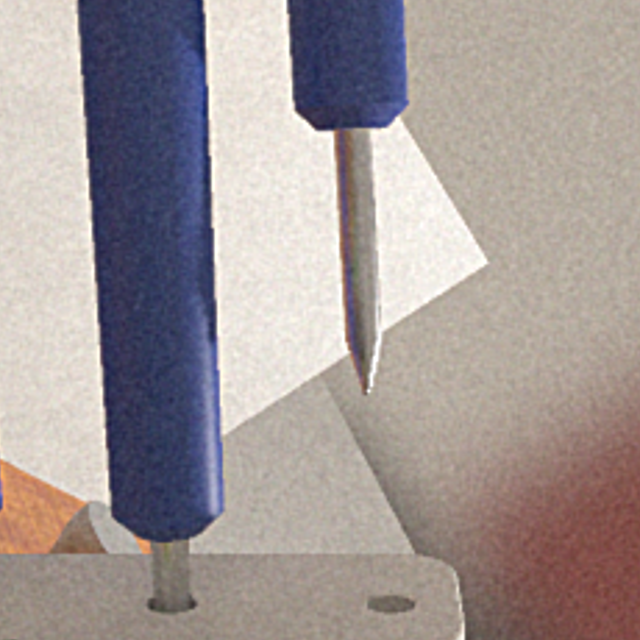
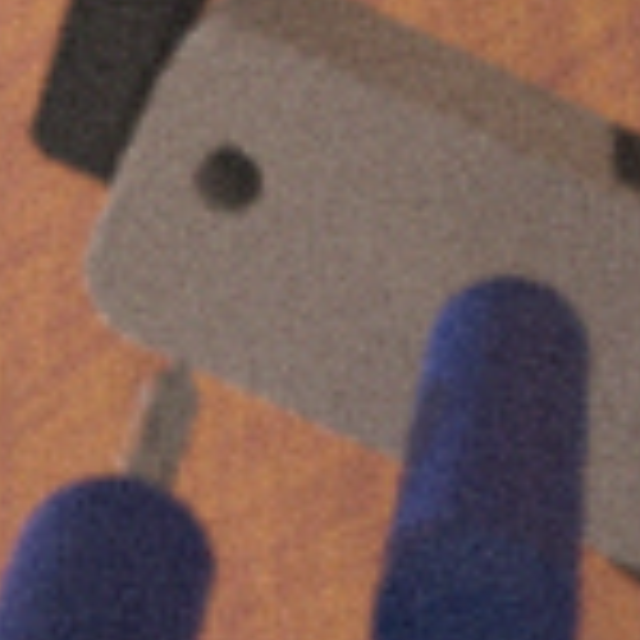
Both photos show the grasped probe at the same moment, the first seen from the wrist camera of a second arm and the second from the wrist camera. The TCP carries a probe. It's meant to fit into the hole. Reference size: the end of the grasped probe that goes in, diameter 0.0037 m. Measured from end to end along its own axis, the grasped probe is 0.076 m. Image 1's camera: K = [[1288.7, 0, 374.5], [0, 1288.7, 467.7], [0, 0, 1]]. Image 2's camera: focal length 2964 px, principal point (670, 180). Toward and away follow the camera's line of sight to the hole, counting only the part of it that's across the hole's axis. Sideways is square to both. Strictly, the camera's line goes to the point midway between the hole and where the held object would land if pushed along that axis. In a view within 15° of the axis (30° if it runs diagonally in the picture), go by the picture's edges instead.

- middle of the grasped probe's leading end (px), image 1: (366, 394)
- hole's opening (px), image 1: (390, 602)
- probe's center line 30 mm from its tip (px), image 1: (349, 77)
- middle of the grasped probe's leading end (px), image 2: (183, 362)
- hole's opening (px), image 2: (228, 181)
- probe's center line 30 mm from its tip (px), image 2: (108, 588)
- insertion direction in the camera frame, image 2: [-0.01, -0.25, 0.97]
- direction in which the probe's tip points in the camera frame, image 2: [-0.02, -0.34, 0.94]
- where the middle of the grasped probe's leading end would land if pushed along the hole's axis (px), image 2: (224, 274)
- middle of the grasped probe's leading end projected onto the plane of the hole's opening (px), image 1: (367, 578)
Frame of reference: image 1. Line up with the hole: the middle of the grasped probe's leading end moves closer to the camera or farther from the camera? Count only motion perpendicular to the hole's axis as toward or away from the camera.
closer
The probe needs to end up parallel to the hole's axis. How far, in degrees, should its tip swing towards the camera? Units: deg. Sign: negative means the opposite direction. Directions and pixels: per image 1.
-5
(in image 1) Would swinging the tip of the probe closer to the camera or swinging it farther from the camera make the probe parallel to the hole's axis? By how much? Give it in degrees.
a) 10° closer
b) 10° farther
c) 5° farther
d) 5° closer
c
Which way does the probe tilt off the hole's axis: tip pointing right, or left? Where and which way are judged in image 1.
right
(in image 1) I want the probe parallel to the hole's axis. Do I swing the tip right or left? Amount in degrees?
left, 3°
